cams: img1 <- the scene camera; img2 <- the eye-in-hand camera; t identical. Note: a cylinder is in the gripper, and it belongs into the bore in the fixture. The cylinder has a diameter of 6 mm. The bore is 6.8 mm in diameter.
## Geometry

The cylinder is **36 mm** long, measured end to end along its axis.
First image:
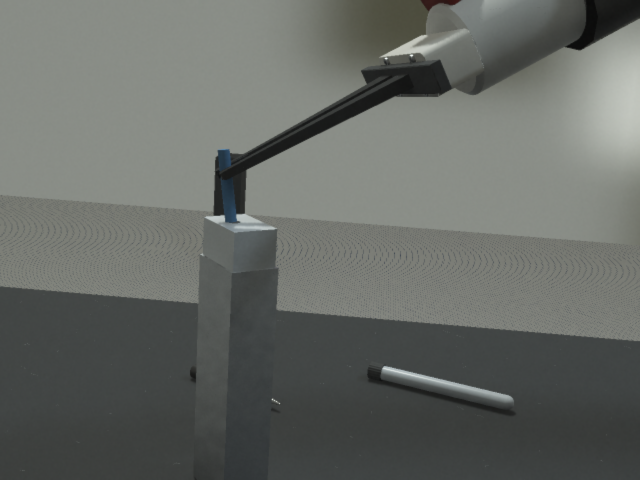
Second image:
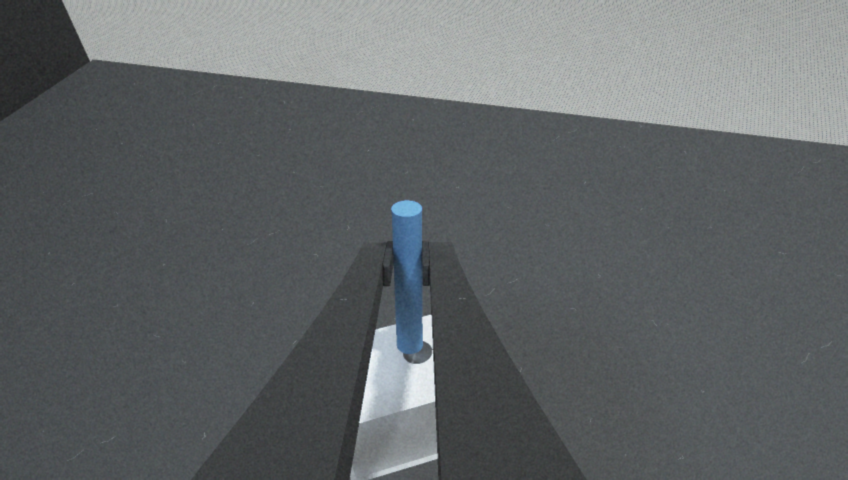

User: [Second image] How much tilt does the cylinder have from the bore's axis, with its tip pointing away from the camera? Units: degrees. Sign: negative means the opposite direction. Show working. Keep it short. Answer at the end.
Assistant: If it were straight, the cylinder would be seen about 40° from end-on
It's seen about 47° from end-on
Its rear end leans 47 - 40 = 7° away from the camera, so its tip points towards the camera
Answer: -7
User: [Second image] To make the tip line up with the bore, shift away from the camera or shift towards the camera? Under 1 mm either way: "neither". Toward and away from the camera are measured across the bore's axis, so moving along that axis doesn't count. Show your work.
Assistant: The second image: tip at (409, 344), bore at (417, 352)
The first image: tip at (231, 221), bore at (233, 221)
Let g be the gap along the axis, d the offset away from the second image's camera, and s the offset to the right in the second image
s ≈ -1.5 mm
In the second image it looks 1.9 mm out along the axis: 0.63 g + 0.77 d + 0.01 s = 1.9
In the first image it looks 0.1 mm out along the axis: 0.97 g - 0.08 d + 0.21 s = 0.1
Solving: g = 0.6 mm, d = 2.0 mm
Answer: Towards
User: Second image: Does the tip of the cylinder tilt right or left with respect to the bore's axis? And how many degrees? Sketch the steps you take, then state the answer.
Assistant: Tip at (409, 344)
30 mm back along its center line: (407, 235)
If it were straight, that would be at (393, 247)
The difference has a component of 15.9 px right
At about 5.0 px/mm, that's 15.9 / 5.0 = 3.2 mm
Its rear end leans asin(3.2 / 30) = 6° that way, so its tip points left
Answer: 6° left
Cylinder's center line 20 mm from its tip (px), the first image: (226, 182)
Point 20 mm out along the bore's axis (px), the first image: (235, 183)
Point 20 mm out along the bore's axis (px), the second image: (407, 290)
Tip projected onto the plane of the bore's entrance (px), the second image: (410, 346)
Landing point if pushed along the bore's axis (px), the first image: (231, 222)
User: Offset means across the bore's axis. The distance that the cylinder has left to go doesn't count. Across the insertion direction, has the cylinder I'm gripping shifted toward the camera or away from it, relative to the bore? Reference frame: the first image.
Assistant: It has shifted toward the camera.
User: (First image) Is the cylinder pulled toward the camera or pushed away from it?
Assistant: pulled
